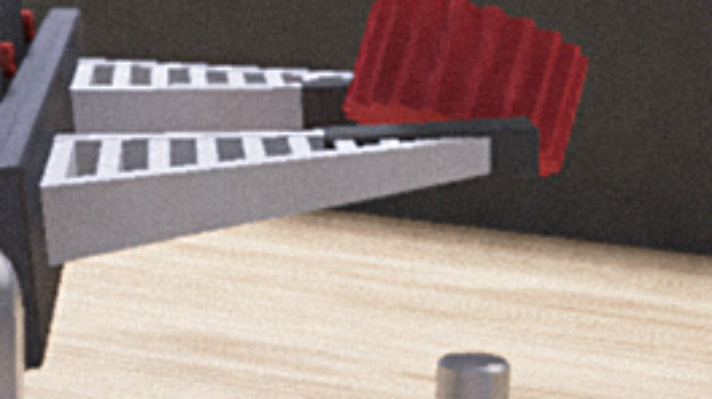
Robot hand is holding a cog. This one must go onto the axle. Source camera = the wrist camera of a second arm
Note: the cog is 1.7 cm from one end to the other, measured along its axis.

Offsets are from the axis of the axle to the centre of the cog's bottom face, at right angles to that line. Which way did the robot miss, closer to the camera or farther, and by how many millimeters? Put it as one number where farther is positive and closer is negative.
+17.4 mm
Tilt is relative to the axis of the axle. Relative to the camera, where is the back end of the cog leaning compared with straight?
Away from the camera
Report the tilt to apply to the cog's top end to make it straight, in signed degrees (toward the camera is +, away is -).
+17°
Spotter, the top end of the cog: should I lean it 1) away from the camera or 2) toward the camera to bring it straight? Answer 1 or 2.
2
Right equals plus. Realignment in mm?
5.3 mm
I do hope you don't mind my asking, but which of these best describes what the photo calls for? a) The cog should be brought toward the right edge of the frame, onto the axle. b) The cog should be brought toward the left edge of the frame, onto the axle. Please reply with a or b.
a
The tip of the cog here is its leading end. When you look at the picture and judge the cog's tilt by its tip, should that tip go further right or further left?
The tip should go further right.
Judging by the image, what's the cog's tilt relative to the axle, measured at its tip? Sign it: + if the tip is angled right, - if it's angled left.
-12°
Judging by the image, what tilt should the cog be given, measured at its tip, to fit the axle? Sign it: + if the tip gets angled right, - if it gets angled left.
12°
